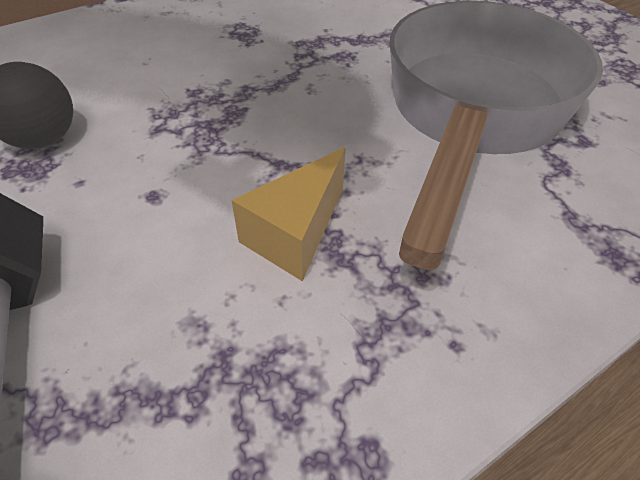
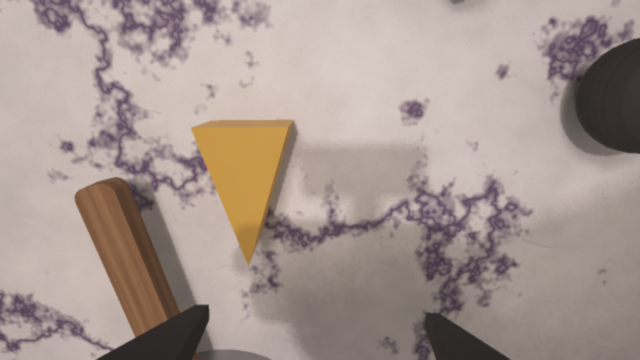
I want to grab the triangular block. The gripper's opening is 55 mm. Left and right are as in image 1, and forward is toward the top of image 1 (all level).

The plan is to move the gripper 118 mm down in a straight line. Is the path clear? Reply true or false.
false
